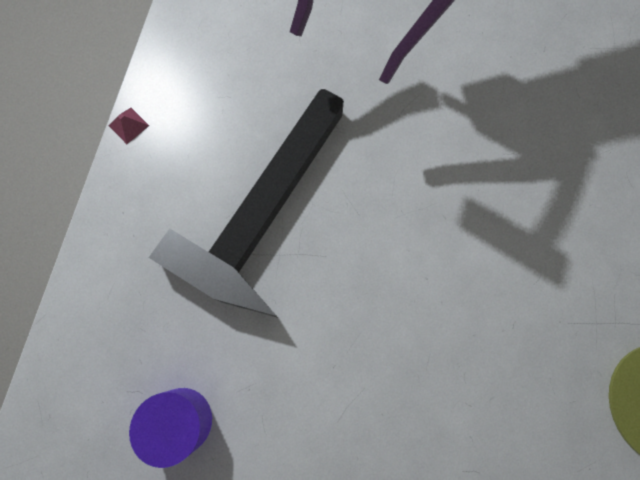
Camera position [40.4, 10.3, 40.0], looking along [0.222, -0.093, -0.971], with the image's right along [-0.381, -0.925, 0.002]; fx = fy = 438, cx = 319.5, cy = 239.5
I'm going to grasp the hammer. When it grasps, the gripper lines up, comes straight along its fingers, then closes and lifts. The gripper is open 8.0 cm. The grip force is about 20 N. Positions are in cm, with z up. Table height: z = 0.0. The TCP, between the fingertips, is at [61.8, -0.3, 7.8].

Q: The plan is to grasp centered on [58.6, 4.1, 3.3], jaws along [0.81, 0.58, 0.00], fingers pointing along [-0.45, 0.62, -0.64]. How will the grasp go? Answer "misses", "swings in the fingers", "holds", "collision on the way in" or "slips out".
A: misses
